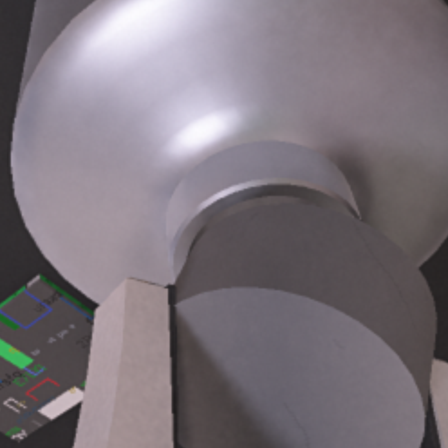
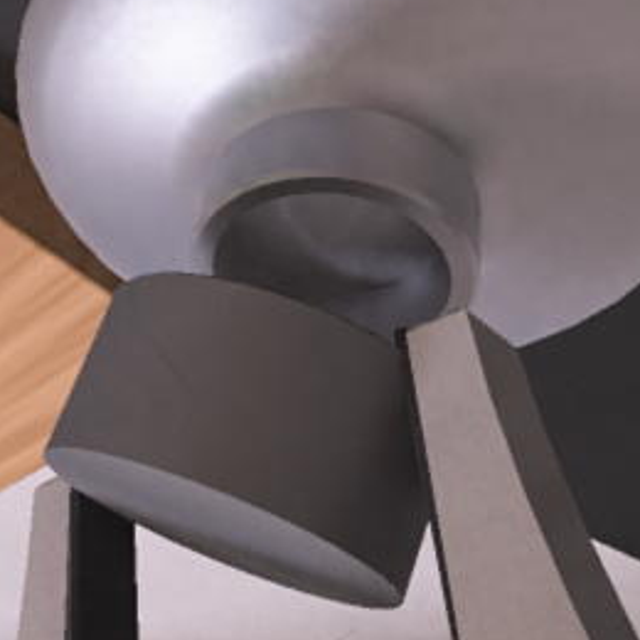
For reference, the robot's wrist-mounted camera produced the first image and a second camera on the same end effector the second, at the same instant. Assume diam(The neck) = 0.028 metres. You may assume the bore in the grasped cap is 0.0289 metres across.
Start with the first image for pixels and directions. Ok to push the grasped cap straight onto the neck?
Not yet. Swing the grasped cap's tail end 20.1° right and 9.1° to the far side, pivoting on its leading end. Shift the grasped cap 3.1 mm left and 3.7 mm to the far side. Then push it straight on.
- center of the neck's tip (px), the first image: (267, 260)
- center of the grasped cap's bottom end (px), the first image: (303, 309)
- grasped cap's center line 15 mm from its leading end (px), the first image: (276, 395)
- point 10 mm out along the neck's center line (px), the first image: (278, 311)
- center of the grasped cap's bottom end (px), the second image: (279, 361)
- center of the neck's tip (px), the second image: (328, 279)
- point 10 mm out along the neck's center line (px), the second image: (317, 358)
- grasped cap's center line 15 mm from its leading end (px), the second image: (219, 520)
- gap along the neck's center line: 14.0 mm
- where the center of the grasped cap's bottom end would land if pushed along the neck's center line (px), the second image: (298, 249)
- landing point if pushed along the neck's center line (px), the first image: (285, 236)
